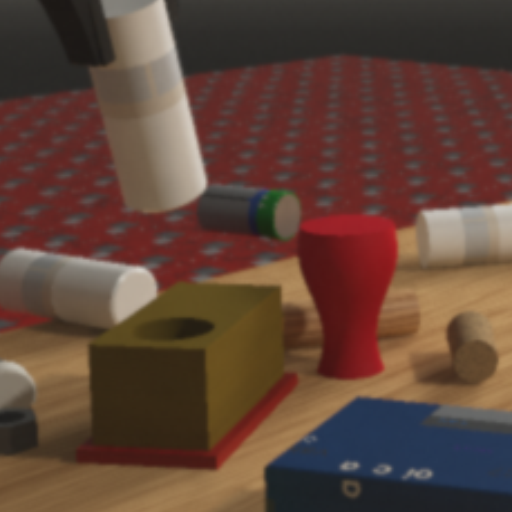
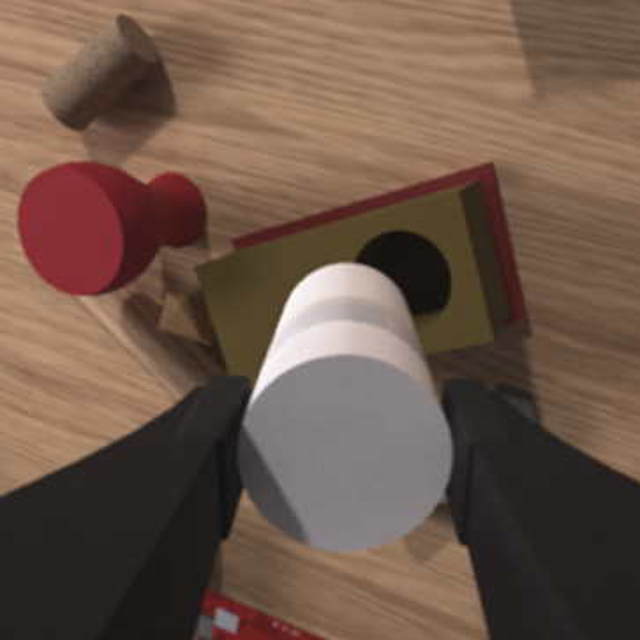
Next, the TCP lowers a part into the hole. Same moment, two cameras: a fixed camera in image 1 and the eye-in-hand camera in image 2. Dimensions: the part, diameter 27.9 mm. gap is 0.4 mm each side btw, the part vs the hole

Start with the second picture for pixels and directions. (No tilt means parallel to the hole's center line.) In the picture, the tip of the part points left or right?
left
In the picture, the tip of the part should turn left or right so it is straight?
right
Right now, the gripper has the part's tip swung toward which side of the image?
Left
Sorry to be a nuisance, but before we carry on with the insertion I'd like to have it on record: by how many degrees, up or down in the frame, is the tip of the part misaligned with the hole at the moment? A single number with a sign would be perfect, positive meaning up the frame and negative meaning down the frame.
-1.6°
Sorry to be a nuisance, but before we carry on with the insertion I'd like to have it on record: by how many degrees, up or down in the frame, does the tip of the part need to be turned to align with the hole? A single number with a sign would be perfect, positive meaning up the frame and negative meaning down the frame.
+1.6°
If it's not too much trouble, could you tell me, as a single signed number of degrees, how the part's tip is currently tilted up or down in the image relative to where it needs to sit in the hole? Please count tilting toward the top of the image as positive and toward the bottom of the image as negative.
-1.6°
